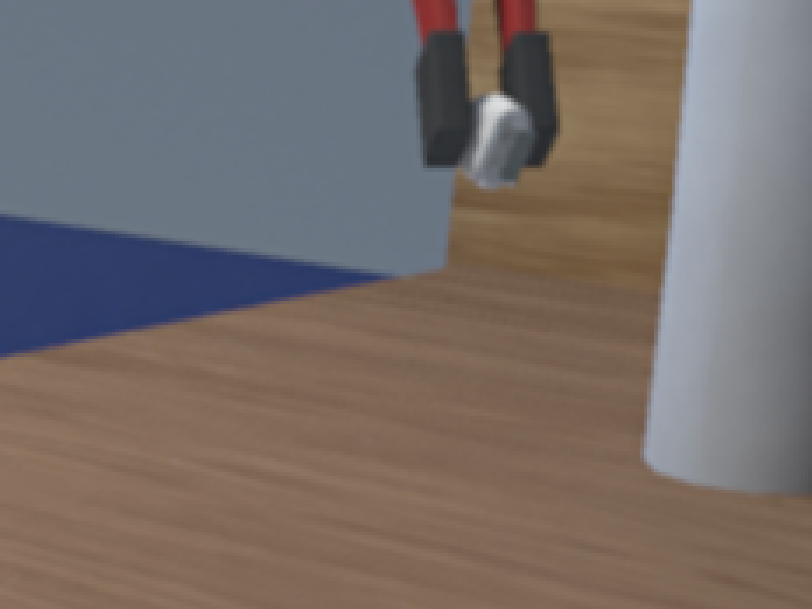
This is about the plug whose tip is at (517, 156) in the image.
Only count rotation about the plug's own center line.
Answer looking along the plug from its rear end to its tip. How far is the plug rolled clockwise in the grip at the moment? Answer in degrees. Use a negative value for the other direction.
-18
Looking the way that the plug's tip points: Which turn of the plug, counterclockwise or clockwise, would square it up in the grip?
clockwise
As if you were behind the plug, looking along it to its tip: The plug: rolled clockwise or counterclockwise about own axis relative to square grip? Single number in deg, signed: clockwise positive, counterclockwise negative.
-18
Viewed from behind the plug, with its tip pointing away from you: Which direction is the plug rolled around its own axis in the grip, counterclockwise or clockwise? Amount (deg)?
counterclockwise, 18°
